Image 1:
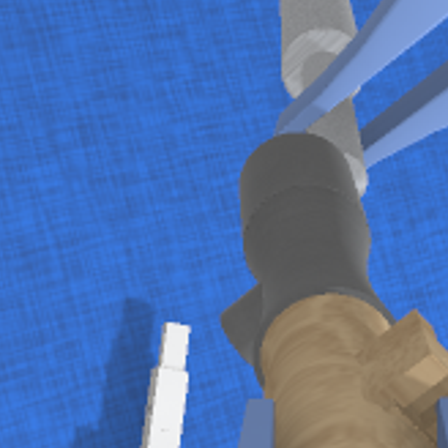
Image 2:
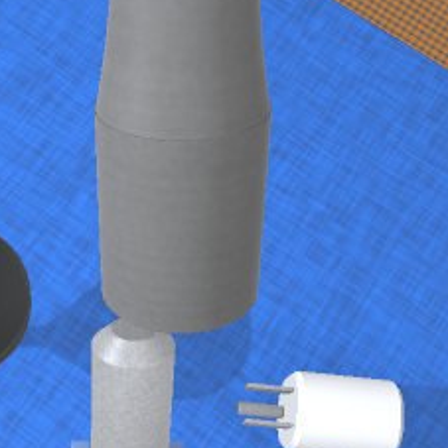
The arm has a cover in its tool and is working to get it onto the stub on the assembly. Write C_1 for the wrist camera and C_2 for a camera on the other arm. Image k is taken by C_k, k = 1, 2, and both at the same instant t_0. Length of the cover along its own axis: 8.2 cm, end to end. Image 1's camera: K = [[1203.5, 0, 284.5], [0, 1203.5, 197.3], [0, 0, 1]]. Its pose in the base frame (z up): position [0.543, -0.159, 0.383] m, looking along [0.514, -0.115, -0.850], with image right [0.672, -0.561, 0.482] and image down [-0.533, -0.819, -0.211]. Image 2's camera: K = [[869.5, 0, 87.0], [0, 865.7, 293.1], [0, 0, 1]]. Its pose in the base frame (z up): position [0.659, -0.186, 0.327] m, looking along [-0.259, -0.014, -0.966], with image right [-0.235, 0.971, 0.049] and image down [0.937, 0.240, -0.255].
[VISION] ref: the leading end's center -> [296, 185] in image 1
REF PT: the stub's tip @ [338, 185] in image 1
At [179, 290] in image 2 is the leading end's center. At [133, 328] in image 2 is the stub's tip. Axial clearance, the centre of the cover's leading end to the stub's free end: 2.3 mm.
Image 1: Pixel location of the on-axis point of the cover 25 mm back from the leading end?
[310, 259]
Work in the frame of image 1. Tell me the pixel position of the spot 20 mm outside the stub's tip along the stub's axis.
[345, 241]
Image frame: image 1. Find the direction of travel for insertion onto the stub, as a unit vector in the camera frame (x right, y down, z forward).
[-0.01, -0.37, 0.93]
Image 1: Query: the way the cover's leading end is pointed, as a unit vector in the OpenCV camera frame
[-0.06, -0.37, 0.93]
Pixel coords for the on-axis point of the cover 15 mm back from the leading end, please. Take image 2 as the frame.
[181, 158]
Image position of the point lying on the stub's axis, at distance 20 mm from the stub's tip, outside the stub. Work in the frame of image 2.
[139, 144]
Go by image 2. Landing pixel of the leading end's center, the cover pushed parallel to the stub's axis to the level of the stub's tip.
[178, 308]
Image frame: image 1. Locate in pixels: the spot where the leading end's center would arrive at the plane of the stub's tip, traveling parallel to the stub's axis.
[295, 179]
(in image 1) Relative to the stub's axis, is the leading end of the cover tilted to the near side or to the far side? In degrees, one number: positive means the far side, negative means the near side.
-1
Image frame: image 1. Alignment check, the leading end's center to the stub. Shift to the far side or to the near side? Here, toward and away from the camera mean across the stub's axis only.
far side
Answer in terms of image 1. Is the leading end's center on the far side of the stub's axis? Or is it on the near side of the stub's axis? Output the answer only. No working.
near side
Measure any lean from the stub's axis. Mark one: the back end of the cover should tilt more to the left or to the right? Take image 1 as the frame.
left
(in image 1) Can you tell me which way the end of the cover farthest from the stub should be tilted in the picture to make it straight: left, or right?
Left
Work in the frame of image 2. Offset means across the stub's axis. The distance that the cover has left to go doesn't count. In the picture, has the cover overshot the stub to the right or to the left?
It has overshot to the right.
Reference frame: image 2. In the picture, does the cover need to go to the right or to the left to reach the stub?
It needs to go to the left.
